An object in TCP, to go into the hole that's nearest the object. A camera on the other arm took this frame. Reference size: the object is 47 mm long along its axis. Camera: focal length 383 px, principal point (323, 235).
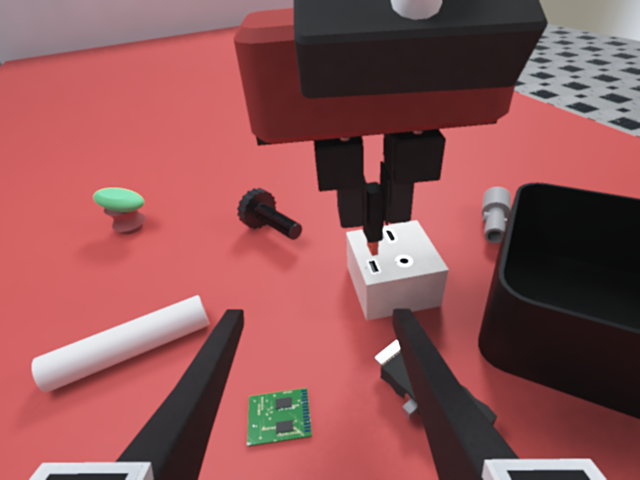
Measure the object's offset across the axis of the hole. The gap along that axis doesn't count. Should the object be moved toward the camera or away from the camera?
away from the camera

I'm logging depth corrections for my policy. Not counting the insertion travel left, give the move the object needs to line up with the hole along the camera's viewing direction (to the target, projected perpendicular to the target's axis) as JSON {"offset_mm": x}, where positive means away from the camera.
{"offset_mm": 7.1}

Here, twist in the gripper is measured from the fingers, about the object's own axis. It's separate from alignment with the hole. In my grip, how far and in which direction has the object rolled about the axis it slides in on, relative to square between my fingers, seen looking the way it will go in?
8° counterclockwise

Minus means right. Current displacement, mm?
1.1 mm
